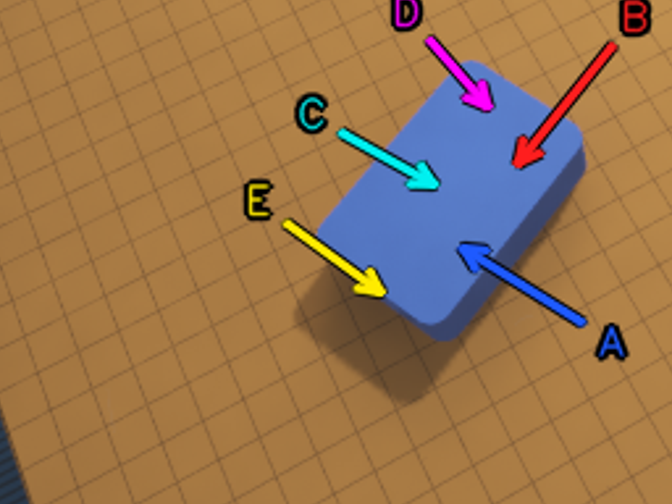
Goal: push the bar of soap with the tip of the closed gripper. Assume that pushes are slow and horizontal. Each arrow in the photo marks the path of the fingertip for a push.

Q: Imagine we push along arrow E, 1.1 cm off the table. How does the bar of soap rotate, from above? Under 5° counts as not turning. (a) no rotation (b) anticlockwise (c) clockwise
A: b
